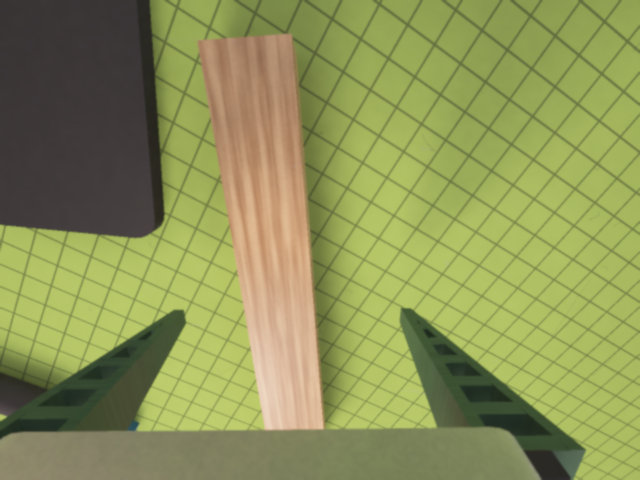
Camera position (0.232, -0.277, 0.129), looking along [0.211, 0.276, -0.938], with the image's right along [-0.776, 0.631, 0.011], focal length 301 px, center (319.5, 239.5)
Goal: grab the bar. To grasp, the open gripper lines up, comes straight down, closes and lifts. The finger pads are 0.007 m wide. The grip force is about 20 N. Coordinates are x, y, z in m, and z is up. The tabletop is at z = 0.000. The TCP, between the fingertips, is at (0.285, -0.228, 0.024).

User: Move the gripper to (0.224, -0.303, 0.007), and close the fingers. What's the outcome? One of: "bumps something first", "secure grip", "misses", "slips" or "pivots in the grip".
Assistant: secure grip

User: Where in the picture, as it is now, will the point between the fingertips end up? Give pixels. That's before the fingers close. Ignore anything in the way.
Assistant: (286, 54)

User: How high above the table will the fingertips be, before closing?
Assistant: 0.007 m
